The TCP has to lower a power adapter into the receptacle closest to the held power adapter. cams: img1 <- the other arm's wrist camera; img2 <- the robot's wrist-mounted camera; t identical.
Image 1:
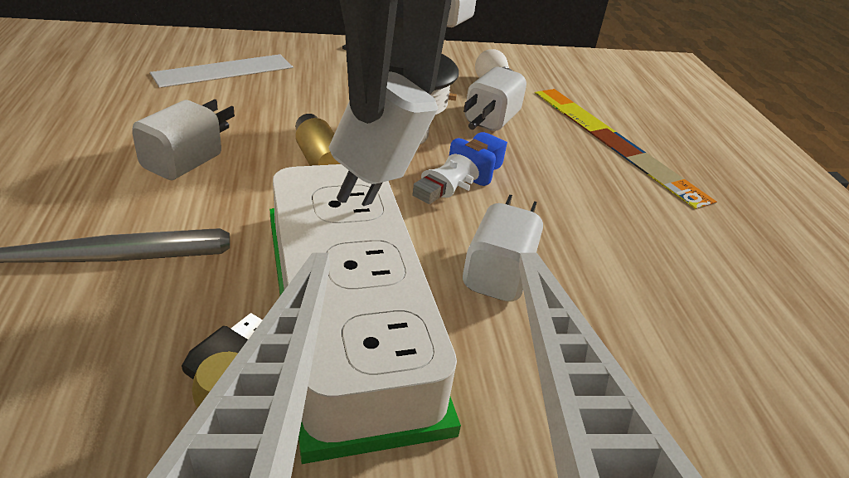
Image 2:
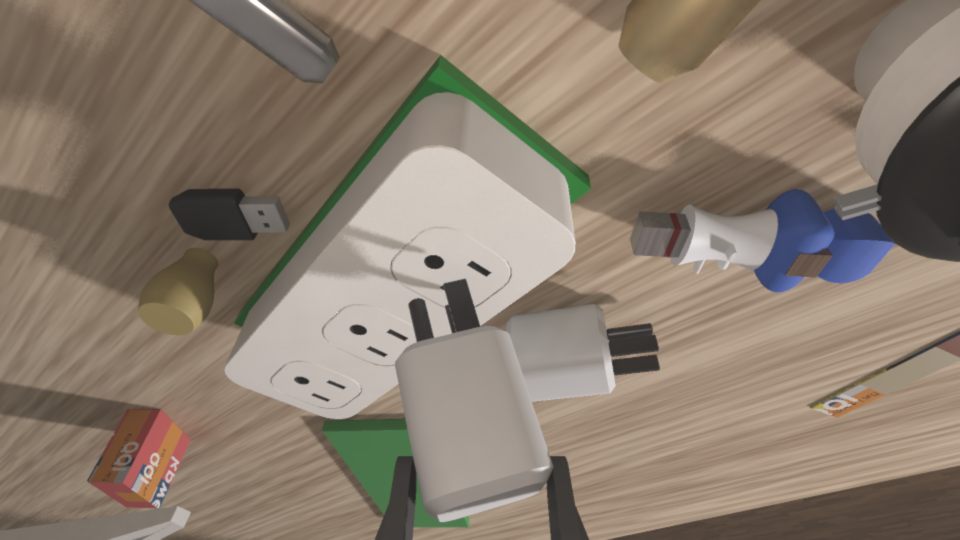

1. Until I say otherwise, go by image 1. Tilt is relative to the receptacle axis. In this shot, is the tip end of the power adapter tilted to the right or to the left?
It's tilted to the left.
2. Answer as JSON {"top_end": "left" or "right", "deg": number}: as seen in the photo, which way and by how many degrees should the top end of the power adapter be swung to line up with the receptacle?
{"top_end": "left", "deg": 21}
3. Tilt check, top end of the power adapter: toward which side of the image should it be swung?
Left
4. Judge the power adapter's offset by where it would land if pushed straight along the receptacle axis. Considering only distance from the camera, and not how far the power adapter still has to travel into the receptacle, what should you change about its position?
Move it farther from the camera
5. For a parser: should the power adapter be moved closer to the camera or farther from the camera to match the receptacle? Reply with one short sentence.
It should be moved farther from the camera.
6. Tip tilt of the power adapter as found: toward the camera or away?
As found, the tip is tilted 6° toward the camera.
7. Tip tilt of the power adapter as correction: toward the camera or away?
As correction, the tip should be tilted 6° away from the camera.
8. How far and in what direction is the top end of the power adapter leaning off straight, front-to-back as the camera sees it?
6° away from the camera
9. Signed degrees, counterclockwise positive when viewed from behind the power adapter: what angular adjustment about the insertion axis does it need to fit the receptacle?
-40
